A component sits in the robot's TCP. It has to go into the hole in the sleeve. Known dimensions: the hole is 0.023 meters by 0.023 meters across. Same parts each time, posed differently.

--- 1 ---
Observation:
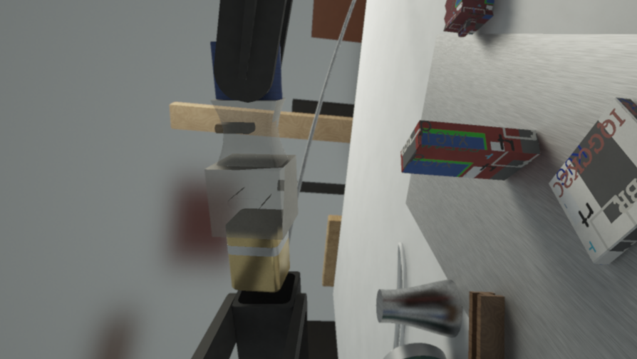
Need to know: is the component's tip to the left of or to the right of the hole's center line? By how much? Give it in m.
0.002 m left

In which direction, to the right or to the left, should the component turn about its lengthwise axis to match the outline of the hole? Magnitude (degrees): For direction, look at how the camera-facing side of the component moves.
6° right

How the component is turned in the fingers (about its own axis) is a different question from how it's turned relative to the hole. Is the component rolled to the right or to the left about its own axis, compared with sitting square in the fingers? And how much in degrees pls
6° left

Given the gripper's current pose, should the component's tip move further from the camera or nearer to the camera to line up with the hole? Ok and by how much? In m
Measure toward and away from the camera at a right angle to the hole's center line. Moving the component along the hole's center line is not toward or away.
0.001 m nearer
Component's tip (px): [262, 278]
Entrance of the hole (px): [268, 287]
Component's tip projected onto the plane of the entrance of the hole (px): [263, 286]

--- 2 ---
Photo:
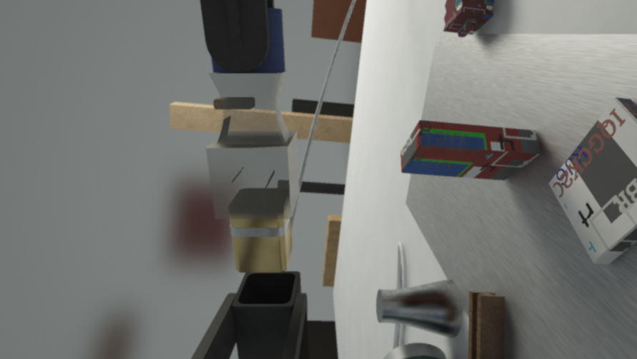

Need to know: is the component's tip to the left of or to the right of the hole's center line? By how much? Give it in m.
0.000 m

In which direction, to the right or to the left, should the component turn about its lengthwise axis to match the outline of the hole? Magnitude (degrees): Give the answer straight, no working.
0°

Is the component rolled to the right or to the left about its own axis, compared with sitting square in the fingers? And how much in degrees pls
0°

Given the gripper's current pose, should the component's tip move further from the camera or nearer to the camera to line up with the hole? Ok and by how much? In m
0.000 m
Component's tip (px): [265, 259]
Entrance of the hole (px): [268, 287]
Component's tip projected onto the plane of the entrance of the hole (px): [268, 287]
